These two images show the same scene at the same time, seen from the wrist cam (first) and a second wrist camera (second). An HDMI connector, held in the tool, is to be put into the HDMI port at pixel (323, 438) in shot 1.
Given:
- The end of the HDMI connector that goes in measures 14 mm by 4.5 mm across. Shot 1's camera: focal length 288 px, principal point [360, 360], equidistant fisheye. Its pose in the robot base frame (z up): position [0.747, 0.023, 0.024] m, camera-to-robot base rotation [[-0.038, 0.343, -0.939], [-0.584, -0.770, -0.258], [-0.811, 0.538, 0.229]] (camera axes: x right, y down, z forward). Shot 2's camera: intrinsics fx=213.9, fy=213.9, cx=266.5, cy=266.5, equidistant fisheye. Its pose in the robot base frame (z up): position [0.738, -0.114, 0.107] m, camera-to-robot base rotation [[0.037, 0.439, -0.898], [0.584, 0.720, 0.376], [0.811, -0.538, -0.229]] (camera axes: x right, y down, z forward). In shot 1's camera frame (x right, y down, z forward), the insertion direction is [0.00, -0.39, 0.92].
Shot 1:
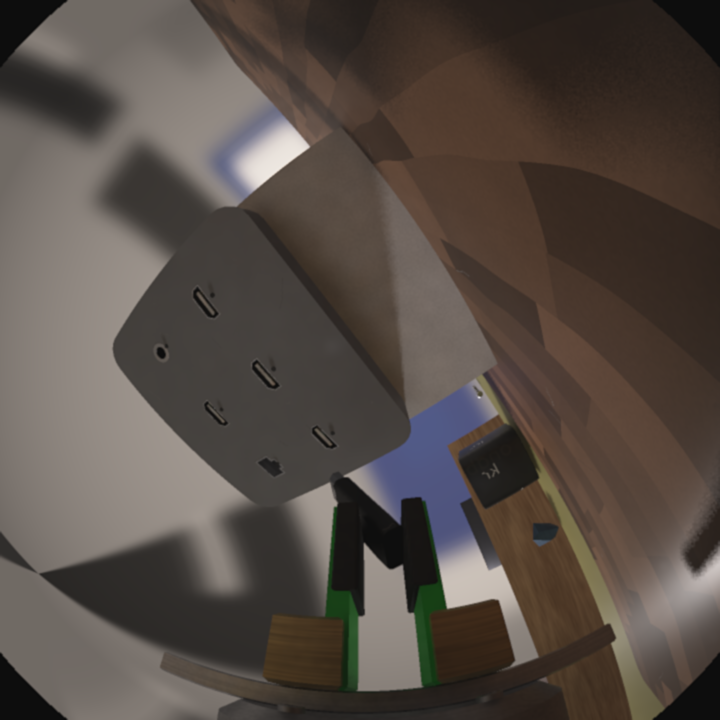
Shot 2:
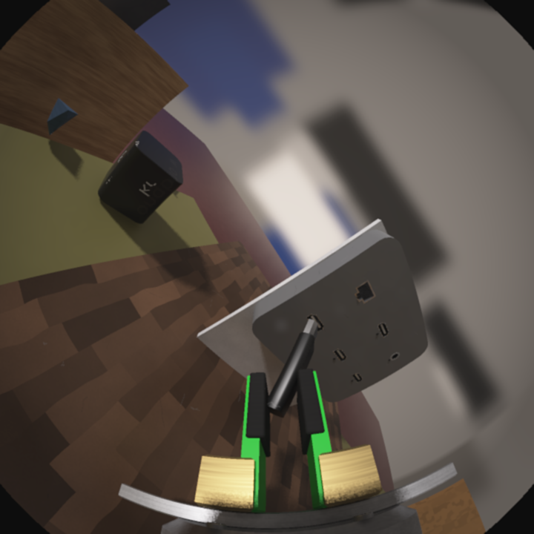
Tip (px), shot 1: [336, 486]
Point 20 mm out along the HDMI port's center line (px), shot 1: [318, 469]
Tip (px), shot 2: [313, 327]
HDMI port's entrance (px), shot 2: [316, 322]
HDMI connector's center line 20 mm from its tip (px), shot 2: [298, 361]
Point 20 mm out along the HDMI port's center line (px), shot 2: [323, 345]
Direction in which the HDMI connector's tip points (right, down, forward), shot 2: [0.44, -0.61, 0.65]
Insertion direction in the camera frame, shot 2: [0.00, -0.39, 0.92]
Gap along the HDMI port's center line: 18.7 mm
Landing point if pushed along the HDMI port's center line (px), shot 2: [307, 307]
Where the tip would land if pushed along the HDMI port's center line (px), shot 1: [338, 457]

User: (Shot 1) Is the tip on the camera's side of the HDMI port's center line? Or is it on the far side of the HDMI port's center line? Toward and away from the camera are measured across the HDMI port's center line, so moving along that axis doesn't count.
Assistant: Far side

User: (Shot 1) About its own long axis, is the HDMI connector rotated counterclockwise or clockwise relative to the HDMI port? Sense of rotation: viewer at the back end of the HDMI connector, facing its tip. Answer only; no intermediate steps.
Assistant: Clockwise

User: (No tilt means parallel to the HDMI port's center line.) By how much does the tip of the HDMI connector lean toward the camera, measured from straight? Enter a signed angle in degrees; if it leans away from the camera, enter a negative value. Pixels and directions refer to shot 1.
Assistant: -24°

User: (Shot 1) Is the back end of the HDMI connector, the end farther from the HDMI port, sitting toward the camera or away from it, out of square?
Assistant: Toward the camera

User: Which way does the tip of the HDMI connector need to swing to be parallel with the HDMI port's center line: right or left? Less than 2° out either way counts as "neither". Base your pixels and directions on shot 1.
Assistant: Right

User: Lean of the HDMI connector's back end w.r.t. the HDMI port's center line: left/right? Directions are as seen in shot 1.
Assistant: Right
